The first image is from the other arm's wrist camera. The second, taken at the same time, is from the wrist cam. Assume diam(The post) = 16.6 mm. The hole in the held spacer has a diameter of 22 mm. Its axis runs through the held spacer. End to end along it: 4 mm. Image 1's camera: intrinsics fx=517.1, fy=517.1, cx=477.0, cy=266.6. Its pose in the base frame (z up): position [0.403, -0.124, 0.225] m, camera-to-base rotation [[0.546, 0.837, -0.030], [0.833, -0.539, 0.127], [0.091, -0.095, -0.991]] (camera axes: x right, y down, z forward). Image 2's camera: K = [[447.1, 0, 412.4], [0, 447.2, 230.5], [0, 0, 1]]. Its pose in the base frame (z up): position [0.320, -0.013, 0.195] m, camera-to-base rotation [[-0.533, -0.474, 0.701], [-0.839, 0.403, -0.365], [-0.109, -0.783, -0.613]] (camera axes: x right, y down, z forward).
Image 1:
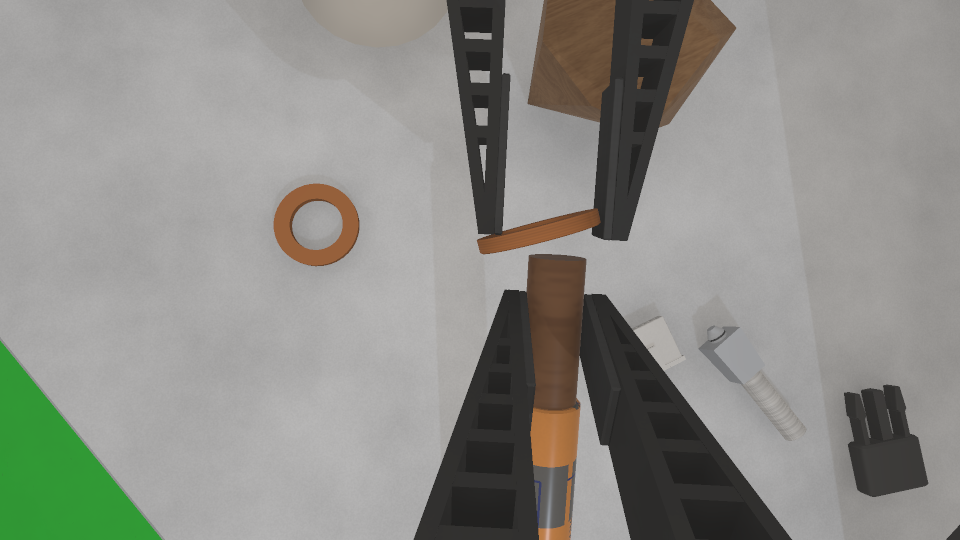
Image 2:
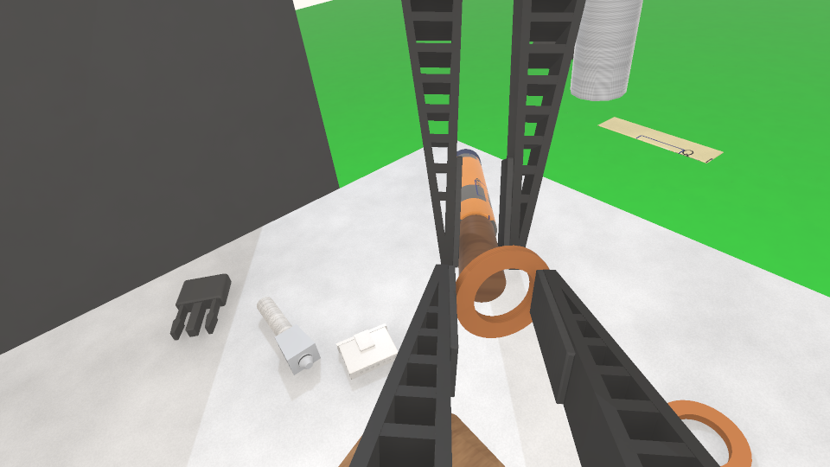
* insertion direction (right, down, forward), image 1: [-0.05, 0.99, 0.13]
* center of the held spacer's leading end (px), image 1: [539, 238]
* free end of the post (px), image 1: [557, 257]
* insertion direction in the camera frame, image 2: [0.06, -0.43, 0.90]
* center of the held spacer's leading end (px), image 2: [499, 289]
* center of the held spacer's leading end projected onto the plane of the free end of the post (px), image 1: [538, 256]
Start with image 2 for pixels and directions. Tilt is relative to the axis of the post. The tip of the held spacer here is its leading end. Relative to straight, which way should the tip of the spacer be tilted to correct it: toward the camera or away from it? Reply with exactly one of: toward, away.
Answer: away
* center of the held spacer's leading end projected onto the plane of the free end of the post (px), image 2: [498, 281]
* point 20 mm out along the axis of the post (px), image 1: [561, 187]
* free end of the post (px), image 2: [482, 283]
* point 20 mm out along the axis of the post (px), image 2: [487, 316]
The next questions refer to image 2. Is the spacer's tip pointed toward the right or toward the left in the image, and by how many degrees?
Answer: Toward the left, 17°
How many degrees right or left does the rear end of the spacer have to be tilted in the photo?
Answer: 17° left.
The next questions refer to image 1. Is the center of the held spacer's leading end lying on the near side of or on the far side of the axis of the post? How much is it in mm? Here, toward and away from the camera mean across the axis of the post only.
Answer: 1 mm to the near side
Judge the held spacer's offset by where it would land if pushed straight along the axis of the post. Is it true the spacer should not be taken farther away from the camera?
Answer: No
